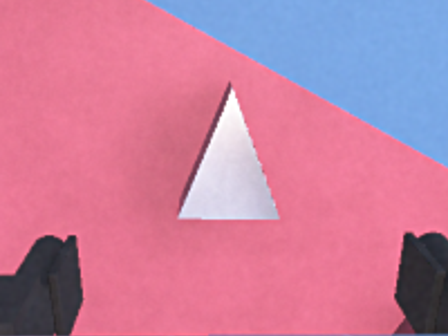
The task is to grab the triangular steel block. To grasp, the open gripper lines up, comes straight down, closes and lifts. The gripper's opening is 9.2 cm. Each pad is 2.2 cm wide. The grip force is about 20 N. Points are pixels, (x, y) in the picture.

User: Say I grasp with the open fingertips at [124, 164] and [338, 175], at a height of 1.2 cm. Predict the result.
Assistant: It's held firmly, and lifts cleanly.
